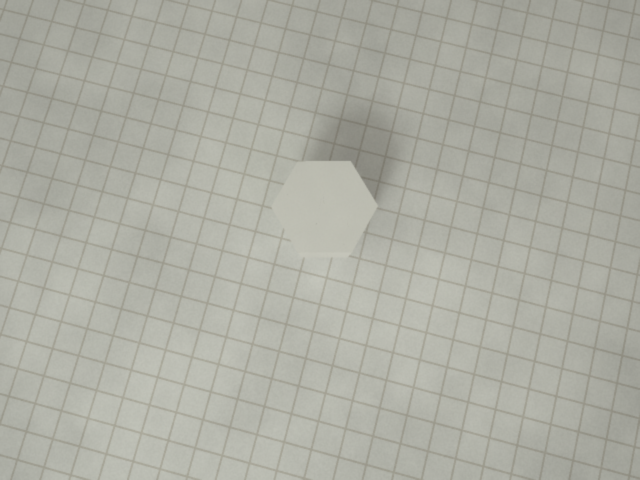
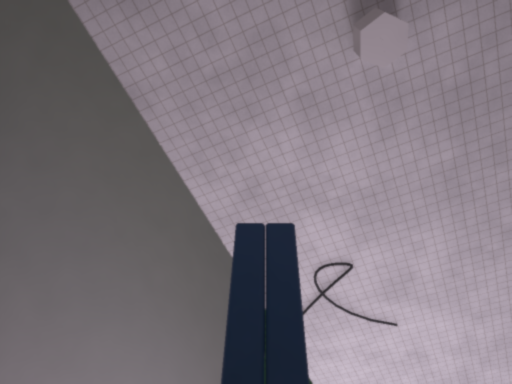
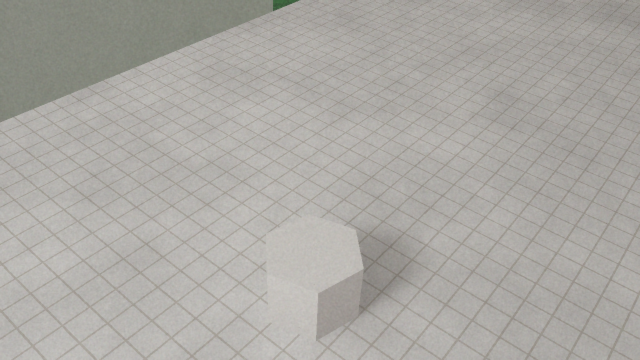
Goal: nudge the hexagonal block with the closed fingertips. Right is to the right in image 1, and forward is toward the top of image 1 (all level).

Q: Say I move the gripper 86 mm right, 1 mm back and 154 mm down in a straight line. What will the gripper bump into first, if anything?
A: Nothing
